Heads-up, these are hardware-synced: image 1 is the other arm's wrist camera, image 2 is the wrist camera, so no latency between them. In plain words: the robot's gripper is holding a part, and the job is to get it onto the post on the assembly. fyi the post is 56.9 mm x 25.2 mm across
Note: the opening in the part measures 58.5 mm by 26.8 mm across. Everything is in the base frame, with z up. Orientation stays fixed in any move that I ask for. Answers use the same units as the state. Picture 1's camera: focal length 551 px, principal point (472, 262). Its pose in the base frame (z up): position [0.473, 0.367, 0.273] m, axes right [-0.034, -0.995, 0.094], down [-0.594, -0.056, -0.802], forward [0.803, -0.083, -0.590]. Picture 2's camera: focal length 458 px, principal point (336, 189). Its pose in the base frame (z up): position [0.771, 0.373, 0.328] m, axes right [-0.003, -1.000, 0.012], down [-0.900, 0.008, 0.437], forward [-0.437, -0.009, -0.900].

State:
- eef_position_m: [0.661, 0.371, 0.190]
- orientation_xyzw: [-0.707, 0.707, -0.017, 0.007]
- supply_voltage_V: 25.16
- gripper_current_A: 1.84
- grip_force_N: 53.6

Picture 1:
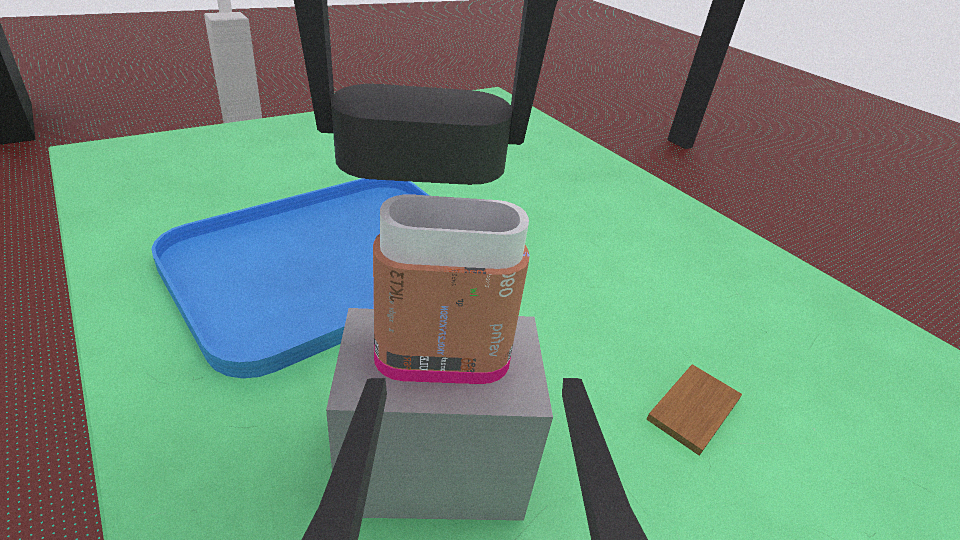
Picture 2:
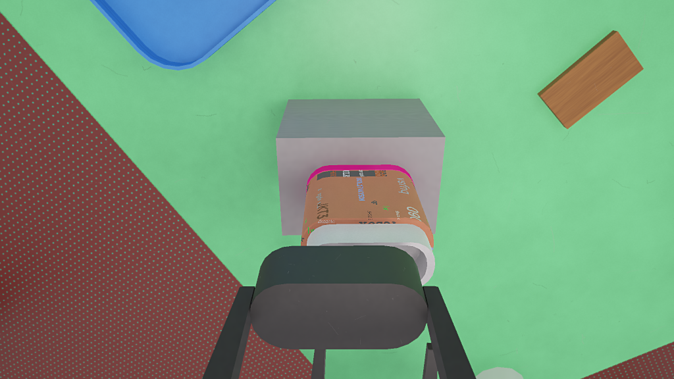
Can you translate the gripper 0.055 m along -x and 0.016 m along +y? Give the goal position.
[0.606, 0.387, 0.190]
